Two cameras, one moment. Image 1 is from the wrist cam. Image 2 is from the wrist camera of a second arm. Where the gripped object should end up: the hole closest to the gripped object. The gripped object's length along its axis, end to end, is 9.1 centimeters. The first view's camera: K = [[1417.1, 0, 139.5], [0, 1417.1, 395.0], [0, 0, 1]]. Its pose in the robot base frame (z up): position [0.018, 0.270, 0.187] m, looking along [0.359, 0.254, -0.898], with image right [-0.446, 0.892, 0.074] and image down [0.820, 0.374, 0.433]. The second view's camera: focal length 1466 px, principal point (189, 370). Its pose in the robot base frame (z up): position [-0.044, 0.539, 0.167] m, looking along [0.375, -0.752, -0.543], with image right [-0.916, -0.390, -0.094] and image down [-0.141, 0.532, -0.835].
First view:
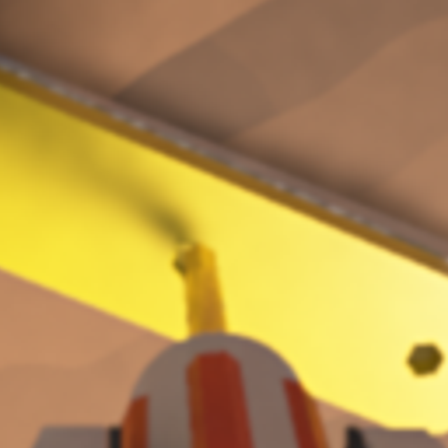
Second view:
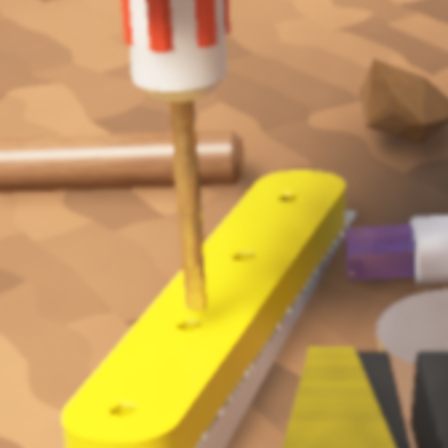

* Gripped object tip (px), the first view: (199, 258)
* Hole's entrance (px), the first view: (191, 262)
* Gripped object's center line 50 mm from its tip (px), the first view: (219, 429)
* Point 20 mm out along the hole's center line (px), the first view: (197, 317)
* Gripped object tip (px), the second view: (196, 307)
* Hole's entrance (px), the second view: (188, 325)
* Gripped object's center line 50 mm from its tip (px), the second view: (179, 59)
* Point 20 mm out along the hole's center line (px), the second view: (181, 232)
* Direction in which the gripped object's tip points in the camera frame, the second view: [0.07, 0.88, 0.48]
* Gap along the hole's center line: 4 mm
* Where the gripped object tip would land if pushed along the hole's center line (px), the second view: (197, 326)
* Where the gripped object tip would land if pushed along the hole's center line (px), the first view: (198, 248)
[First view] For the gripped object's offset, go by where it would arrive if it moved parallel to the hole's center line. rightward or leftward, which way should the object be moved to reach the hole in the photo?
leftward
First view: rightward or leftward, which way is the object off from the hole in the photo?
rightward
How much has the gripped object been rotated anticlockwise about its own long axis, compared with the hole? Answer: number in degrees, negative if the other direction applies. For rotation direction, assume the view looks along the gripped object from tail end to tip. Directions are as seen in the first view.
+23
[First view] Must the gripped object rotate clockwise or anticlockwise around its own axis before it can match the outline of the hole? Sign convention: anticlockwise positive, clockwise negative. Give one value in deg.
-23
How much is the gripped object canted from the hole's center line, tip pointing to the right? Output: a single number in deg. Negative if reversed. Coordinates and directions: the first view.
0
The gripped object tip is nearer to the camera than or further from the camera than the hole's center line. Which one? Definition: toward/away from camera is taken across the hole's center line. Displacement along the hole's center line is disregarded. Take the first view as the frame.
Nearer
